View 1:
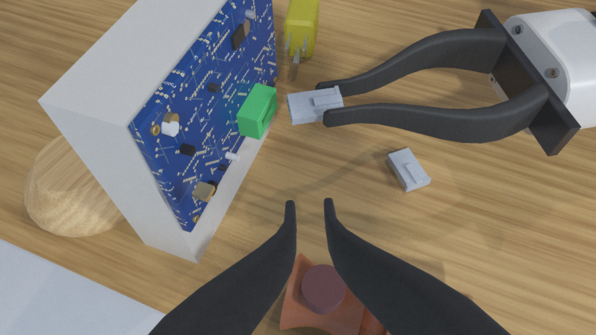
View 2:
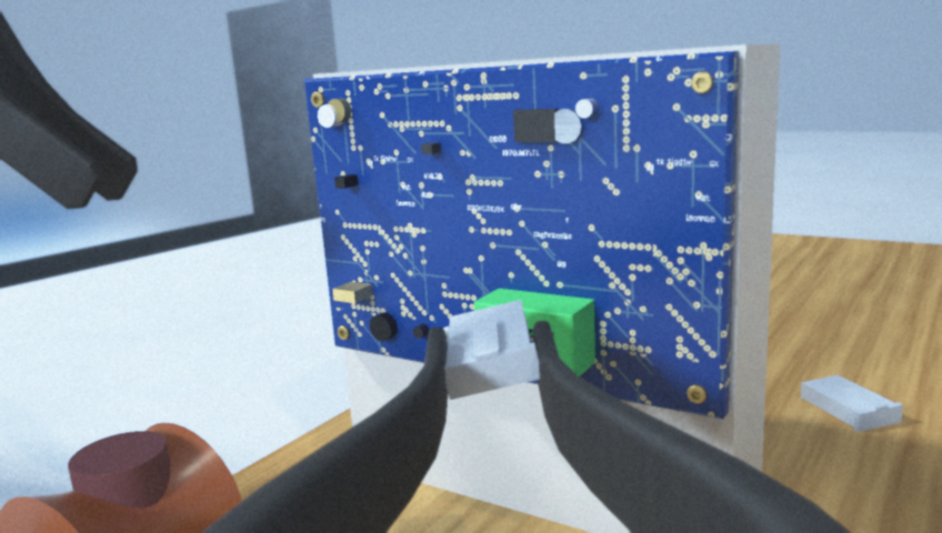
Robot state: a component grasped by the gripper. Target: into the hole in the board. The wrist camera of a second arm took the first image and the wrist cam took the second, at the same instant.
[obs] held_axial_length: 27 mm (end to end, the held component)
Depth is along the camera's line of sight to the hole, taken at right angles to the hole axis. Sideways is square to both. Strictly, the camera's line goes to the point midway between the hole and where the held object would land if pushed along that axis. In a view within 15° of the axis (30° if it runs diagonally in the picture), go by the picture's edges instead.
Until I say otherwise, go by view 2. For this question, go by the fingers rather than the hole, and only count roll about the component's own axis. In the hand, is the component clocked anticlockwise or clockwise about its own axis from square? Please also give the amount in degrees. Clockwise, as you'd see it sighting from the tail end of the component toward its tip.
Anticlockwise, 11 deg
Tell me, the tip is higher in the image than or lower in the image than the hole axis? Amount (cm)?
Higher, 0.8 cm
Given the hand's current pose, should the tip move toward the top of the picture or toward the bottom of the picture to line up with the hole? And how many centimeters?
Down, 0.8 cm
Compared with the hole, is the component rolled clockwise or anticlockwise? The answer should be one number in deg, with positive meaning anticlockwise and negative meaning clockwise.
11
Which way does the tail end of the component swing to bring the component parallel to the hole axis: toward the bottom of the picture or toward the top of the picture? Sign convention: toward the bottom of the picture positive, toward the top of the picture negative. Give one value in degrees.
-19
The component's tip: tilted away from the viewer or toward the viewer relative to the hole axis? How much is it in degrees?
Away, 26 deg
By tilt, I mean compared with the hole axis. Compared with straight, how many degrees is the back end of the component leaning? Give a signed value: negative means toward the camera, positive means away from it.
-26°
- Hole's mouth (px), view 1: (268, 114)
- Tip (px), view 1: (289, 109)
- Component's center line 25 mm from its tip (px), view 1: (337, 102)
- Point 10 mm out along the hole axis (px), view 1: (286, 119)
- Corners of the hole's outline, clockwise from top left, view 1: (273, 99), (274, 107), (262, 128), (261, 120)
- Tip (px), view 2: (488, 320)
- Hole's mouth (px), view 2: (522, 340)
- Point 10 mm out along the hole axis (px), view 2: (499, 356)
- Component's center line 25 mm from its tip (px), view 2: (491, 369)
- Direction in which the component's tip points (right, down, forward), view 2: [0.00, -0.27, 0.96]
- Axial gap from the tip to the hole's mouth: 1.2 cm
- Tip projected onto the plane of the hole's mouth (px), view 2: (517, 302)
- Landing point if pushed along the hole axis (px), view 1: (266, 103)
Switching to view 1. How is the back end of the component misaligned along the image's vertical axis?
Tilted up
